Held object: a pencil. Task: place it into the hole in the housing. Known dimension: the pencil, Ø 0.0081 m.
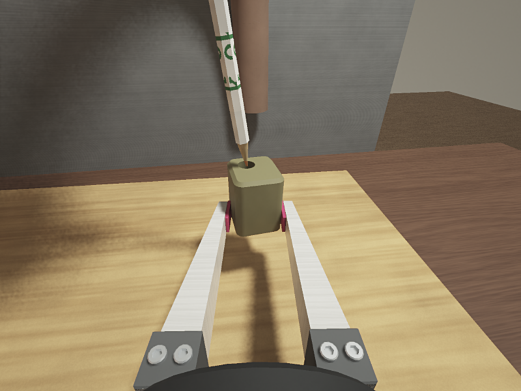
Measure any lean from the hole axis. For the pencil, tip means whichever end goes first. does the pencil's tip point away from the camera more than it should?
yes
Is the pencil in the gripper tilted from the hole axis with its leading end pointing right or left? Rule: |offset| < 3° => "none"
Right
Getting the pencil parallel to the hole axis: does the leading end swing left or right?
Left
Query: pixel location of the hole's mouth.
[246, 164]
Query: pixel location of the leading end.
[246, 166]
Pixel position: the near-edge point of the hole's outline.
[246, 168]
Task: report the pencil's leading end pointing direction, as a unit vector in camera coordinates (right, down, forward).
[0.12, 0.79, 0.60]
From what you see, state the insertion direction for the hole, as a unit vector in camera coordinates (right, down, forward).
[-0.02, 0.83, 0.55]
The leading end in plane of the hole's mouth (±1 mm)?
Yes
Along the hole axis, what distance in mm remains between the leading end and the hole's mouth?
0 mm
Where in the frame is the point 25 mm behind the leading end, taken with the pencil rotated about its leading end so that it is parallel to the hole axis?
[246, 127]
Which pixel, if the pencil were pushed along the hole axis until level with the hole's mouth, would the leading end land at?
[246, 166]
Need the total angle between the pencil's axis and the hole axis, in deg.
9
